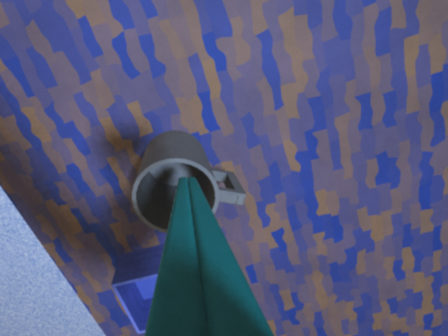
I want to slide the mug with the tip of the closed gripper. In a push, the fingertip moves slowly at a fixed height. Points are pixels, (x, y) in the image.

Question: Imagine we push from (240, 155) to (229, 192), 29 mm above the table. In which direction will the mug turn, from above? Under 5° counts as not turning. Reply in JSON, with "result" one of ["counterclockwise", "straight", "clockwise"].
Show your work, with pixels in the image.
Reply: In the image, it goes mostly down.
The center of mass is at (181, 173).
The push's line passes right of the center of mass.
Pushing down, right of the center of mass, turns it clockwise.
Answer: {"result": "clockwise"}
